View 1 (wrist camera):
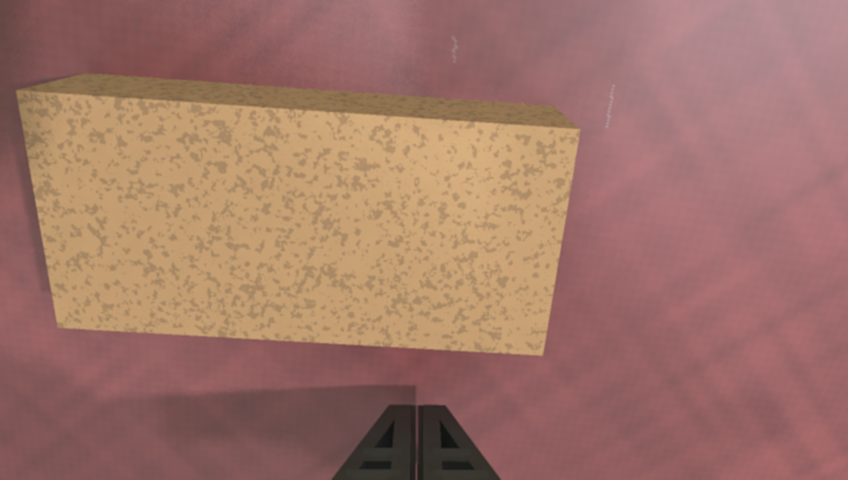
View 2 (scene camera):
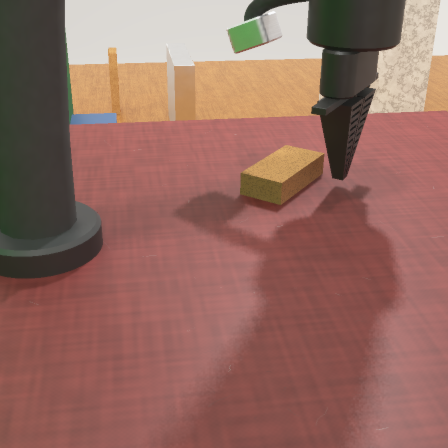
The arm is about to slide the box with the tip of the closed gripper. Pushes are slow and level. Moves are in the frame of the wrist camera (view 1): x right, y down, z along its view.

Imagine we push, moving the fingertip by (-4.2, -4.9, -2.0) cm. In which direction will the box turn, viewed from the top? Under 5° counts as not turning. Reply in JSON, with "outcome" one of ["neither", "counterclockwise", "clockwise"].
{"outcome": "clockwise"}

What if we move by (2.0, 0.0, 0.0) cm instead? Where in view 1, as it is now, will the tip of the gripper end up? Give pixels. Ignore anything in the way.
(514, 424)

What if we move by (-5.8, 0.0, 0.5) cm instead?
(146, 417)

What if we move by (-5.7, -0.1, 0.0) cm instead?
(140, 418)
